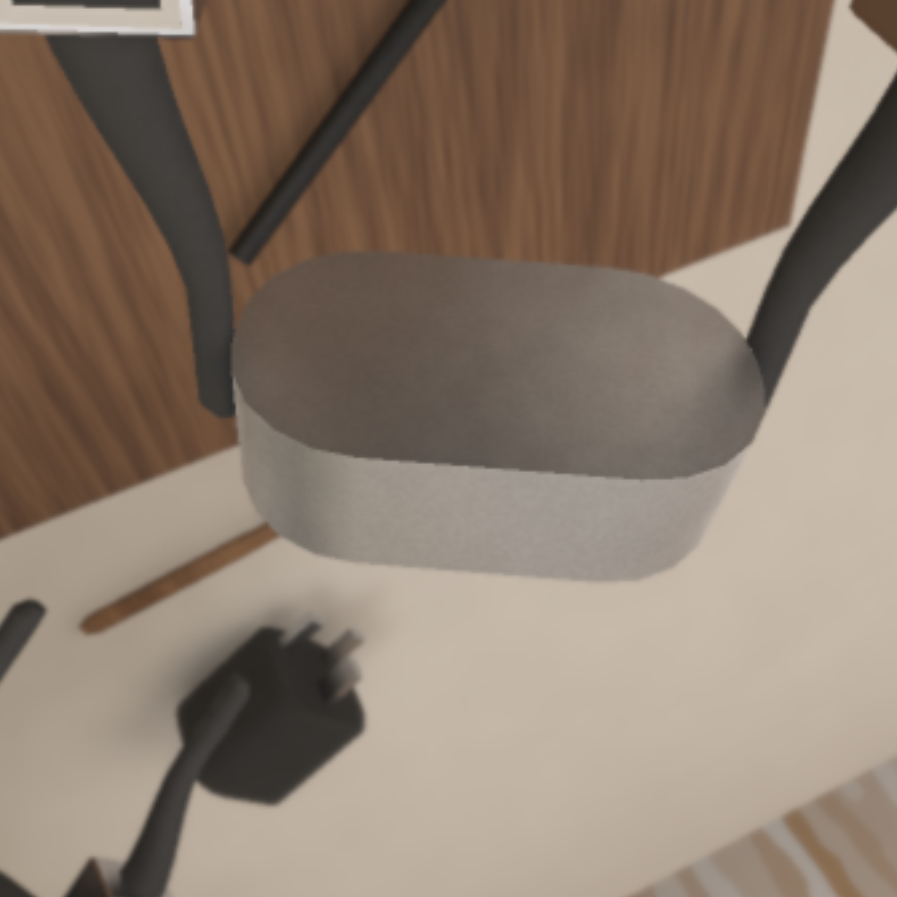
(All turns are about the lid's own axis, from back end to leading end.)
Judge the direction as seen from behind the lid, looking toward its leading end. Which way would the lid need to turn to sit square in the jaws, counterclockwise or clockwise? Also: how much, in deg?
Counterclockwise, 4 degrees
